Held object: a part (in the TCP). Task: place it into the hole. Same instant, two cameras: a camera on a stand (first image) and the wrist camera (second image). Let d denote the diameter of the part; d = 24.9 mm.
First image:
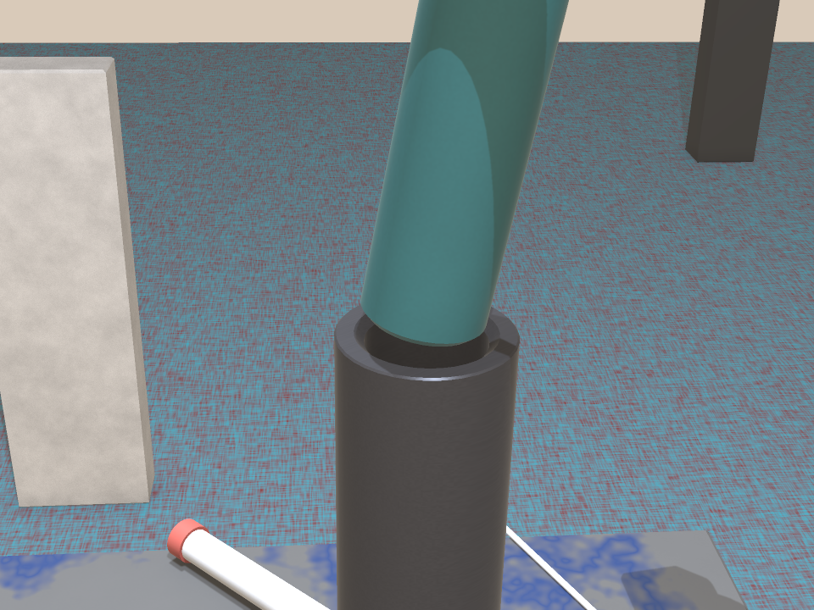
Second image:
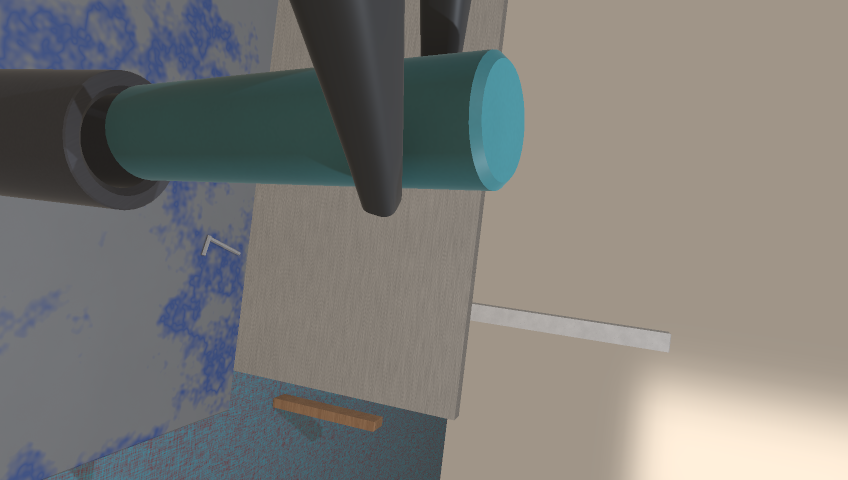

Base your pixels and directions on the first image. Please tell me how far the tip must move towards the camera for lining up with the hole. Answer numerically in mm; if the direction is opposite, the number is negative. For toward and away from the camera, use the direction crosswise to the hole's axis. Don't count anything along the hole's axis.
-2.9
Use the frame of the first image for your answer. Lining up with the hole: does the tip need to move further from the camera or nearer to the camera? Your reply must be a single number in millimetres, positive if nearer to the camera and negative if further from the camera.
-2.9
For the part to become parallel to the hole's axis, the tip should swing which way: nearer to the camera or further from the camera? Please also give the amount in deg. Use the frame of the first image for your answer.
0°
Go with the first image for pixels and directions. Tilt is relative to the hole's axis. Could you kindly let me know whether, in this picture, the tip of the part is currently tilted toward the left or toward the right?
The tip is tilted toward the left.
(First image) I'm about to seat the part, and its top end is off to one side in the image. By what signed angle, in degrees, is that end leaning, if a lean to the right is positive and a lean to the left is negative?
10°
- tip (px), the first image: (422, 317)
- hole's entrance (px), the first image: (426, 332)
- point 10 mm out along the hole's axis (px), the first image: (428, 286)
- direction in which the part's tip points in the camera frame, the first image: [-0.19, 0.87, 0.45]
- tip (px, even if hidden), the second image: (147, 133)
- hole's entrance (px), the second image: (128, 141)
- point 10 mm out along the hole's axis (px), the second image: (157, 143)
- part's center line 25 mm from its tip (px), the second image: (211, 131)
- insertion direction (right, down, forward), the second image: [-0.94, -0.11, 0.33]
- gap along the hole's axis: 4.7 mm
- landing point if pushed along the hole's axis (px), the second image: (133, 132)
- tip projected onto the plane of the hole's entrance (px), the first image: (421, 338)
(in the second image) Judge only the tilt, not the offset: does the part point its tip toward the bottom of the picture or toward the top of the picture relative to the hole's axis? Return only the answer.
down
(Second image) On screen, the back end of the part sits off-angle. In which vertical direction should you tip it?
Down
